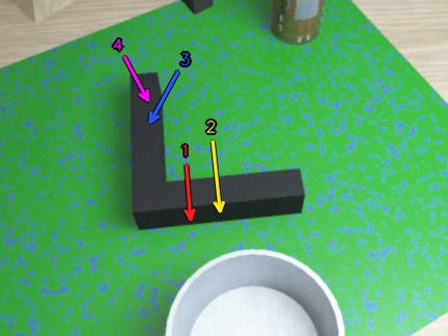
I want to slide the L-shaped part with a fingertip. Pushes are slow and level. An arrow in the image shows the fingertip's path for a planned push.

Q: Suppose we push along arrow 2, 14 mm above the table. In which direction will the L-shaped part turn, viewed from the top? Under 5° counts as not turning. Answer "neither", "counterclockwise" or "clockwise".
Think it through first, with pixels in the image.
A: The push goes from [212, 141] to [220, 211].
In the image, it goes mostly down.
The center of mass is at [185, 169].
The push's line passes right of the center of mass.
Pushing down, right of the center of mass, turns it clockwise.
Answer: clockwise
